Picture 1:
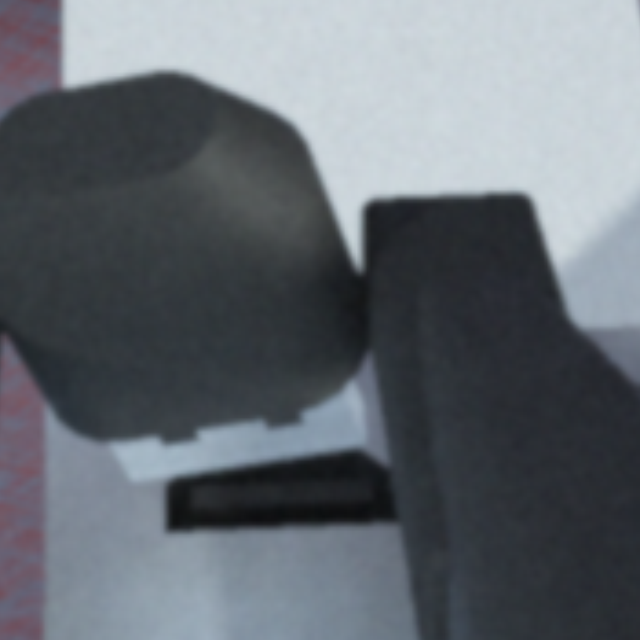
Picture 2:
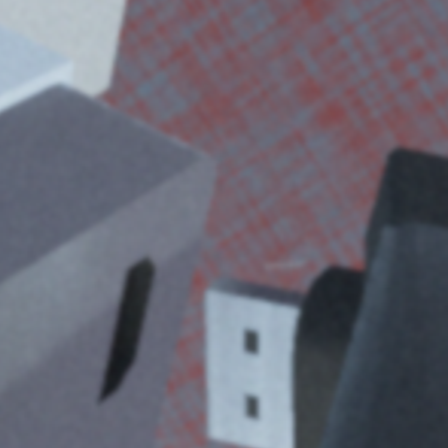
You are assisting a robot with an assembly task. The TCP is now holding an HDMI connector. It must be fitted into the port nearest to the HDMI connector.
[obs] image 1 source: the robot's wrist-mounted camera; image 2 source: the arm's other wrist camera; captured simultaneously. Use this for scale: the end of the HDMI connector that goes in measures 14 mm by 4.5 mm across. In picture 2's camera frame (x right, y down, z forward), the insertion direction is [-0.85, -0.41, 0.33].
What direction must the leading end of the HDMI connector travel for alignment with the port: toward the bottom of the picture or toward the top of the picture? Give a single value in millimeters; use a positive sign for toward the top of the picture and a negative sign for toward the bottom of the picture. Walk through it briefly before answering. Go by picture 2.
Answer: Tip at (216, 351), port at (129, 326)
Gap along the axis ≈ 8.5 mm
Pushed straight in, it lands at (133, 306)
Its miss has a component of 20.0 px toward the top of the picture
Scale that way ≈ 11.82 px/mm
Offset = 20.0 / 11.82 = 1.7 mm
Answer: -1.7

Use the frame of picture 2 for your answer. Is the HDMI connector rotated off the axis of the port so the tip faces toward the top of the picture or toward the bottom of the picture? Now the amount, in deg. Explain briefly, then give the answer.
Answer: Tip at (216, 351)
10 mm back along its center line: (327, 375)
If it were straight, that would be at (317, 407)
The difference has a component of 31.7 px toward the top of the picture
At about 12.3 px/mm, that's 31.7 / 12.3 = 2.6 mm
Its back end leans asin(2.6 / 10) = 15° that way, so its tip points toward the bottom of the picture
Answer: down, 15°

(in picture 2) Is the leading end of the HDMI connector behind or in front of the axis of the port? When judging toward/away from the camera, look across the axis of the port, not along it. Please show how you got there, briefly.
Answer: Picture 2: tip at (216, 351), port at (129, 326)
Picture 1: tip at (247, 430), port at (281, 488)
Let g be the gap along the axis, d the offset away from picture 2's camera, and s the offset downward in picture 2
s ≈ -1.7 mm
In picture 2 it looks 7.4 mm out along the axis: 0.92 g + 0.38 d = 7.4
In picture 1 it looks 3.1 mm out along the axis: 0.38 g + 0.77 d - 0.5 s = 3.1
Solving: g = 8.6 mm, d = -1.3 mm
Answer: in front
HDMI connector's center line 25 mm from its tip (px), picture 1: (127, 188)
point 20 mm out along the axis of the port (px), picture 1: (287, 342)
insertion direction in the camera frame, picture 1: [0.01, 0.63, 0.77]
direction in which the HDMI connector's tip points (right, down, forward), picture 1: [0.26, 0.68, 0.68]
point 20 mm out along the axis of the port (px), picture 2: (326, 435)
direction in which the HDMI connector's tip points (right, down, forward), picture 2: [-0.92, -0.16, 0.35]
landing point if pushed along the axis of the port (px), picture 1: (247, 489)
